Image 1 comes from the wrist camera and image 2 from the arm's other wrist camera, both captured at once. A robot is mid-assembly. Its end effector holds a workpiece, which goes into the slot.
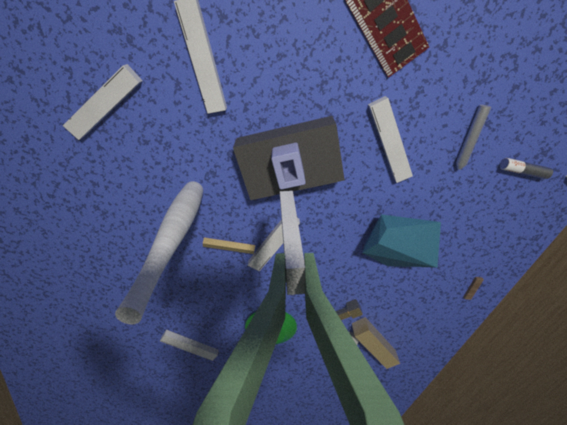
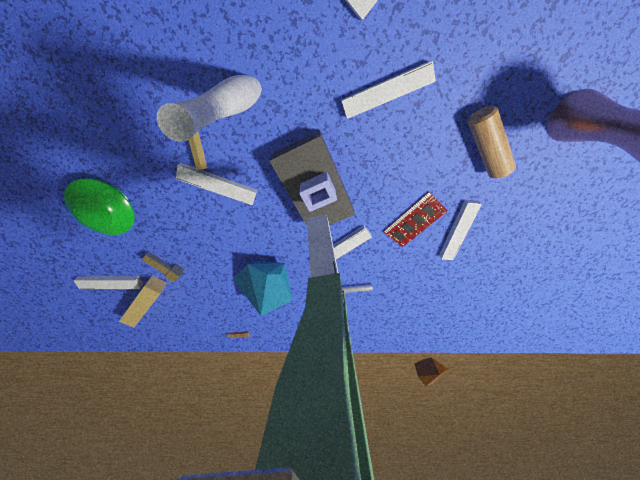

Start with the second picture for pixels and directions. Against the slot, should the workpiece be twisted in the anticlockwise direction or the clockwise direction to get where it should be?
anticlockwise
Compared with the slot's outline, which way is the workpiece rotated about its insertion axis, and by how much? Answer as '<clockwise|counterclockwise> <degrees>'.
clockwise 12
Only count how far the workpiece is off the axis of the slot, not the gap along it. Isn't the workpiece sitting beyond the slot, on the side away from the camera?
No
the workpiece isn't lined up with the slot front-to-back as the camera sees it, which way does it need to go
back, away from the camera
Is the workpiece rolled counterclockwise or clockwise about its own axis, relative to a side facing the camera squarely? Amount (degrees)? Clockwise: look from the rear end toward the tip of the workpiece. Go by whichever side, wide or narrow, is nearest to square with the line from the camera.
counterclockwise, 7 deg
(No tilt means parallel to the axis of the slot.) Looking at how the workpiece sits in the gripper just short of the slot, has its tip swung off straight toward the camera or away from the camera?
Its tip has swung 2° toward the camera.
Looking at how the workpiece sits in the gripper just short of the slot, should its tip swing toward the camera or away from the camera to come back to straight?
Its tip should swing 2° away from the camera.
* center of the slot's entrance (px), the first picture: (288,171)
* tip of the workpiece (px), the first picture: (286,201)
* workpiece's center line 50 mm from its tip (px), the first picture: (292,247)
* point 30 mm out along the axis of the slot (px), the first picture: (289,190)
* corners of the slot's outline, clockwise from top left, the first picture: (279,162), (293,159), (297,179), (284,182)
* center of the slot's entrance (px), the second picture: (318,196)
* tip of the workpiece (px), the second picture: (317,220)
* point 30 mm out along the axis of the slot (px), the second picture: (318,213)
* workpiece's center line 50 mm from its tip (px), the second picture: (323,267)
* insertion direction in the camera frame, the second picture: [-0.02, -0.56, 0.83]
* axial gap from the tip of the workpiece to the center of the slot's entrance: 44.6 mm
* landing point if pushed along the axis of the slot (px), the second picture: (317,194)
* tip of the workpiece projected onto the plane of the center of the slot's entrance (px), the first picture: (285,172)
